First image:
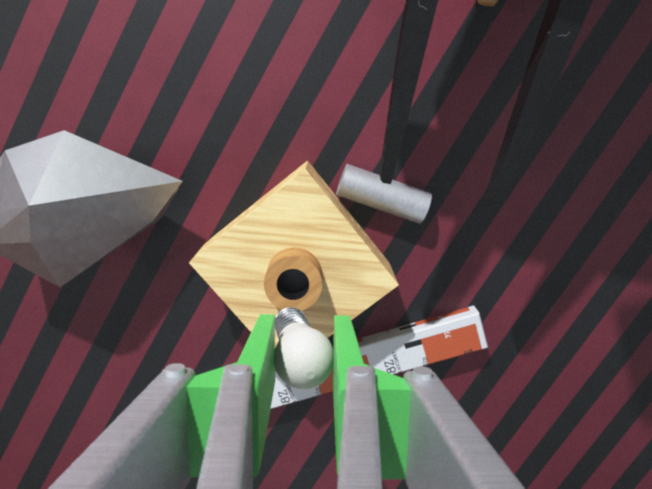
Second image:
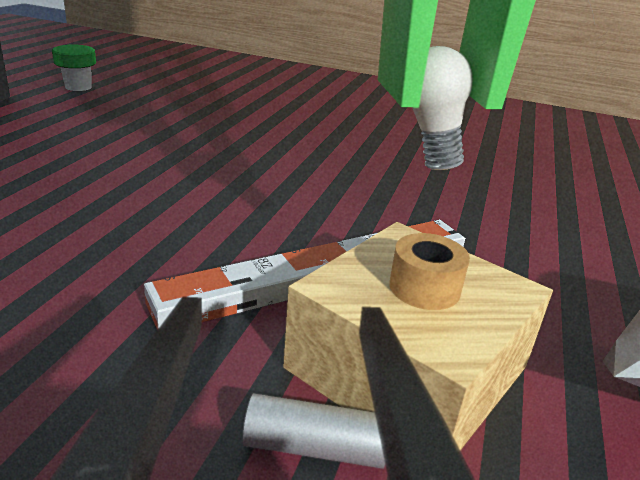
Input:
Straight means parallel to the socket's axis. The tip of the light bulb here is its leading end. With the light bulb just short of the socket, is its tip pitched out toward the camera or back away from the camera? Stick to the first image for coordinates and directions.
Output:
Out toward the camera
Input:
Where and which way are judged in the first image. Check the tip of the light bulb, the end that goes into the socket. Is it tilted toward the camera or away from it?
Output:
Toward the camera
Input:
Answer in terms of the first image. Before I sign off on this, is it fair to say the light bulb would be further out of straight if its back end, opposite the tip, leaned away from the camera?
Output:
Yes
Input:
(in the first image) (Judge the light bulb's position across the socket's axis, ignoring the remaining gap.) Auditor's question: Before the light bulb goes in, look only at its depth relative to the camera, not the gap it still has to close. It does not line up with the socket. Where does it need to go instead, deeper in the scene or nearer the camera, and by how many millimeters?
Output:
Nearer the camera, 4 mm
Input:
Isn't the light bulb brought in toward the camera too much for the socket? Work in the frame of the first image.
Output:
No
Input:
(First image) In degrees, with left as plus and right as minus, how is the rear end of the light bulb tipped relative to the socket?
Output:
-15°
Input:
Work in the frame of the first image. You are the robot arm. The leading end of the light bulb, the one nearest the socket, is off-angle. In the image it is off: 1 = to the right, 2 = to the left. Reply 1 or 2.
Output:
2
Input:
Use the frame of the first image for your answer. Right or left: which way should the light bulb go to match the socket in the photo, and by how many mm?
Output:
Left, 1 mm
